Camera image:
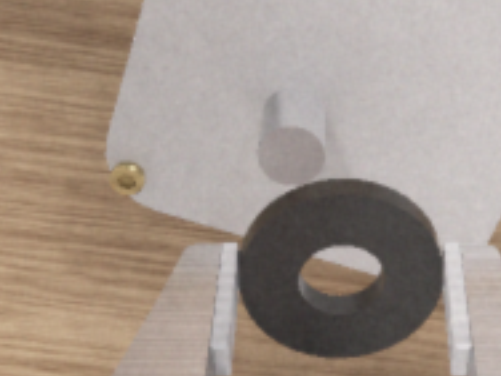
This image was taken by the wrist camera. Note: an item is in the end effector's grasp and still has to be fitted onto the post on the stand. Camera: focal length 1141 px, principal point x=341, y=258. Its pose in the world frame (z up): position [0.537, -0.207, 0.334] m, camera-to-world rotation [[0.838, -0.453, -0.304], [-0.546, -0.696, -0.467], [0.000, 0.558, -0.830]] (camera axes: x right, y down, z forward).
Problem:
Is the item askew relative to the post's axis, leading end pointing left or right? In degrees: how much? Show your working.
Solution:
Leading end at x=340, y=262
10 mm back along its center line: x=343, y=307
If it were straight, that would be at x=340, y=304
The difference has a component of 3.5 px right
At about 7.57 px/mm, that's 3.5 / 7.57 = 0.5 mm
Its tail end leans asin(0.5 / 10) = 3° that way, so its leading end points left
Answer: Left, 3°
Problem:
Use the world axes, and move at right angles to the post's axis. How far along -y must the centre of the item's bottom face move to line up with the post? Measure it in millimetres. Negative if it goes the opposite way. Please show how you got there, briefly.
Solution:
Move right ≈ -8.1 mm, along [0.81, -0.58, 0.00]
Move farther from the camera ≈ 3.4 mm, along [-0.58, -0.81, 0.00]
y: -8.1 × -0.58 + 3.4 × -0.81 = 1.9 mm
Answer: -1.9
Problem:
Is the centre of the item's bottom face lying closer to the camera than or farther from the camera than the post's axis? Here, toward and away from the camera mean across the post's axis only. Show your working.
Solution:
Leading end at x=340, y=262, post at x=291, y=156
Gap along the axis ≈ 35.9 mm
Pushed straight on, it lands at x=340, y=140
Its miss has a component of 18.0 px closer to the camera
Scale that way ≈ 5.32 px/mm
Offset = 18.0 / 5.32 = 3.4 mm
Answer: Closer
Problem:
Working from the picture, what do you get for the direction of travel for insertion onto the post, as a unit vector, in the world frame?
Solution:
[0.00, 0.00, -1.00]
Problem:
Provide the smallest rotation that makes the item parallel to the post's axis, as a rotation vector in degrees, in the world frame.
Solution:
[-4, -1, 0]
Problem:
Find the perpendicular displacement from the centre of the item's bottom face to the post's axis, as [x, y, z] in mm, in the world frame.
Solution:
[-8.5, 2.0, 0.0]
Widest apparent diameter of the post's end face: 68 px
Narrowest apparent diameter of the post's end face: 59 px
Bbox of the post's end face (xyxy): [257, 126, 325, 185]
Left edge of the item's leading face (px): x=239, y=261
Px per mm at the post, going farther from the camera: 5.3
